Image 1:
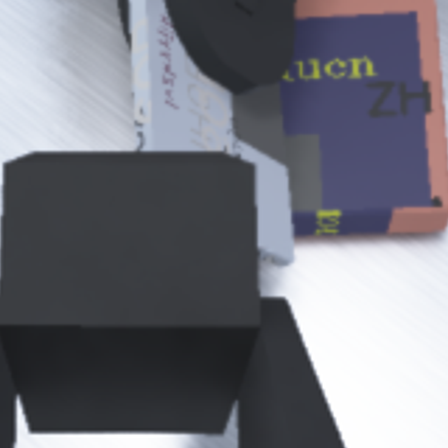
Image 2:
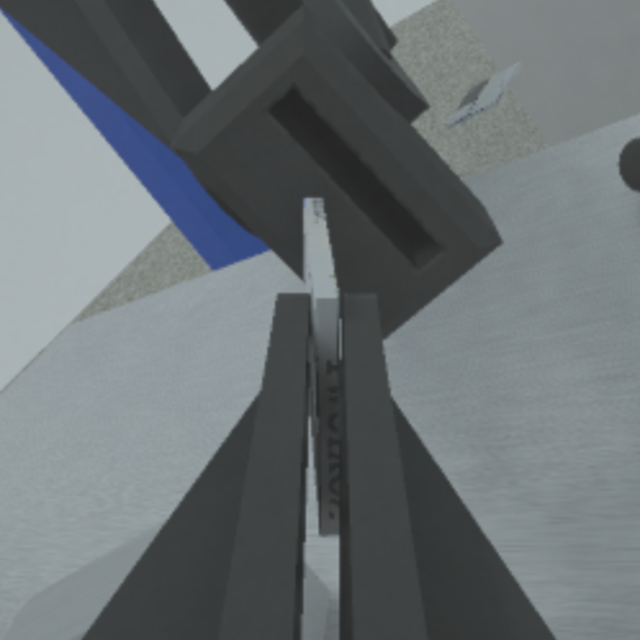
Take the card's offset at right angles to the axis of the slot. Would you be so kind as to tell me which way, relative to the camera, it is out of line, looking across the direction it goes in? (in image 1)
Away from the camera
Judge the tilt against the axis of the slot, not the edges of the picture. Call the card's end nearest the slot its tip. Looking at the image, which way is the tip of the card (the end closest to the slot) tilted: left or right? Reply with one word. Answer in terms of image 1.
right
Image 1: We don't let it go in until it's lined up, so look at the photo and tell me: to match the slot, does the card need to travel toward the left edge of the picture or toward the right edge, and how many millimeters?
Toward the left edge, 12.4 mm
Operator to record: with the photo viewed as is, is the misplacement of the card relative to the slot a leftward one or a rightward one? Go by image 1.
Rightward
